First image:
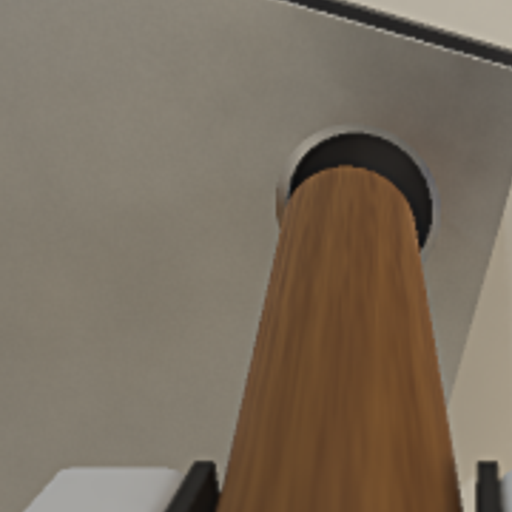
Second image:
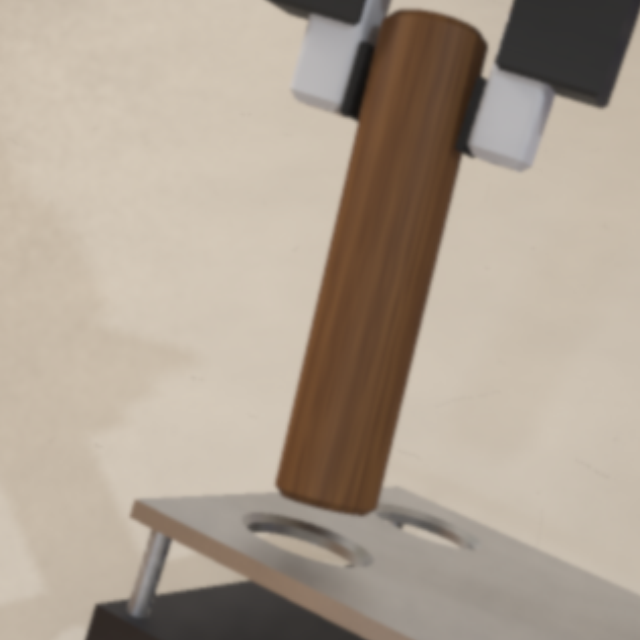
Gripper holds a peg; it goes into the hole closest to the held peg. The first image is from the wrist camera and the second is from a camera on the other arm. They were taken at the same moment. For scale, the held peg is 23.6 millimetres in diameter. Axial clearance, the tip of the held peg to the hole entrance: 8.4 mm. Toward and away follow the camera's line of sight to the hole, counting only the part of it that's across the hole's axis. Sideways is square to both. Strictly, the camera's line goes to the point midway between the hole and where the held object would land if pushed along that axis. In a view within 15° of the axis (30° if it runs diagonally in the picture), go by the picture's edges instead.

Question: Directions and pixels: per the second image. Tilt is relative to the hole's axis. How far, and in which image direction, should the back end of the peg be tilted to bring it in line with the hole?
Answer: 5° to the right
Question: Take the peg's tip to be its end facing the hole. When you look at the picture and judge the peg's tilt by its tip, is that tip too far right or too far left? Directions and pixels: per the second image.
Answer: The tip is too far right.
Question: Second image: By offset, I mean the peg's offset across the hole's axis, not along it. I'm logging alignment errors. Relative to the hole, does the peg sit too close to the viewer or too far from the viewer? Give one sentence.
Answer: It sits too far from the viewer.
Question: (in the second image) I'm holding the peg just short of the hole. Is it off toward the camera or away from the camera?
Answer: It's off away from the camera.
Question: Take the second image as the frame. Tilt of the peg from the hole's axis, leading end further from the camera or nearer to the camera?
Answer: Nearer
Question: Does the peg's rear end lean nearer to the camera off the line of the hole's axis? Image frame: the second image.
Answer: No
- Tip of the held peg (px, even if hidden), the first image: [349, 230]
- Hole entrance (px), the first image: [358, 212]
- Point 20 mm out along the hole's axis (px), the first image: [343, 240]
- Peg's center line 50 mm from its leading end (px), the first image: [346, 363]
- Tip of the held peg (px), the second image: [323, 505]
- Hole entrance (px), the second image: [308, 539]
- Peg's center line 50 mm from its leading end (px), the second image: [375, 284]
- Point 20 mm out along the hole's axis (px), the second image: [336, 456]
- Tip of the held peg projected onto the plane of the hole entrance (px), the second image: [312, 539]
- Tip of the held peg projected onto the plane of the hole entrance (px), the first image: [355, 219]
